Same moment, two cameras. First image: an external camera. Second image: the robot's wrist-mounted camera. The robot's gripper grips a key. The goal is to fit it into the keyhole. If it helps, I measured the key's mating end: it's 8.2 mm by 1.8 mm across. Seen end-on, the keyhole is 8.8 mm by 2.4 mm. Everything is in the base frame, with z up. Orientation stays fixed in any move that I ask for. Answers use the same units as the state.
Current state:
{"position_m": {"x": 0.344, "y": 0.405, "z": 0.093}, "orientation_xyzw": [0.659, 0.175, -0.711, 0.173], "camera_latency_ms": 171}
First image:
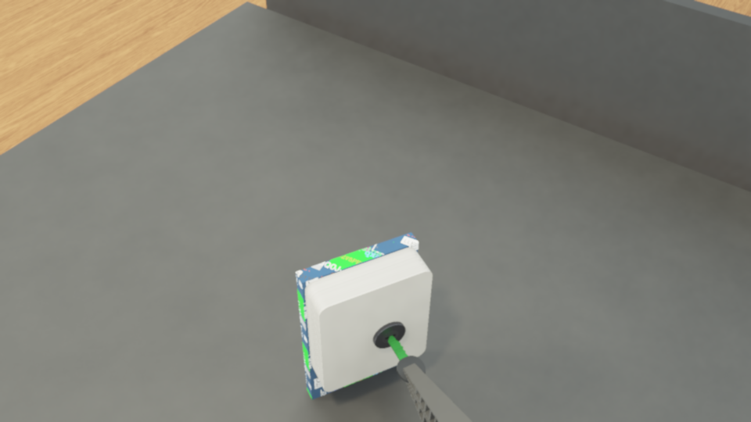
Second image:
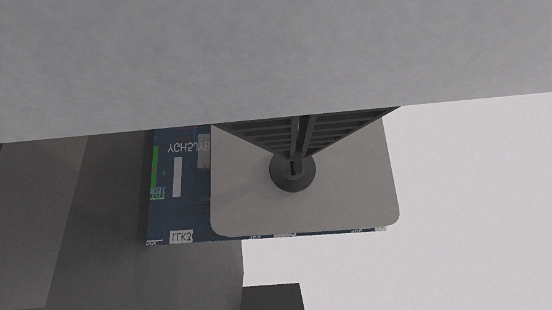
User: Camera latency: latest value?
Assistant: 171 ms
